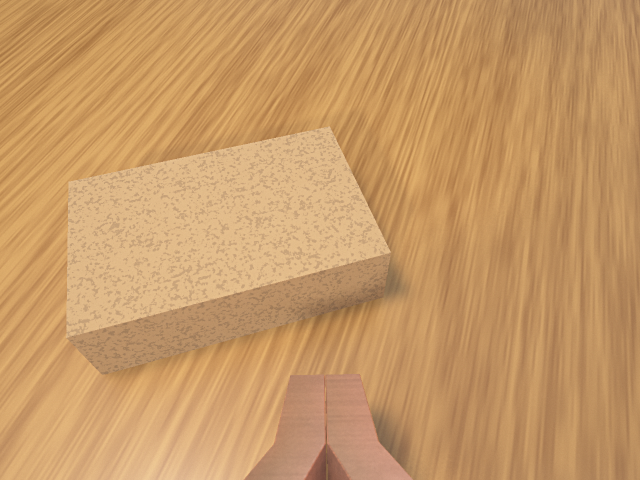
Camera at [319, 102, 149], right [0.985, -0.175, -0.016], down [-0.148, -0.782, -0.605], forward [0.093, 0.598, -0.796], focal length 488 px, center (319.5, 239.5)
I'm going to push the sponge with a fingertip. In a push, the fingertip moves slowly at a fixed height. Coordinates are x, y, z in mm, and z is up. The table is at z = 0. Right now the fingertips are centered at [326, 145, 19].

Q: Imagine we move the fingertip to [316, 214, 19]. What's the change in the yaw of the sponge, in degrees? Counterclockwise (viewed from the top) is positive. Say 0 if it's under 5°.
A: 17

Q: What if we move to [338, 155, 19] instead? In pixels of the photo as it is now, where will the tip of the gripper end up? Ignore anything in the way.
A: [359, 364]

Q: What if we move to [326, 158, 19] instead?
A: [317, 359]

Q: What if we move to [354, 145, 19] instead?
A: [427, 387]

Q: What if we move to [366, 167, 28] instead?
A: [449, 296]
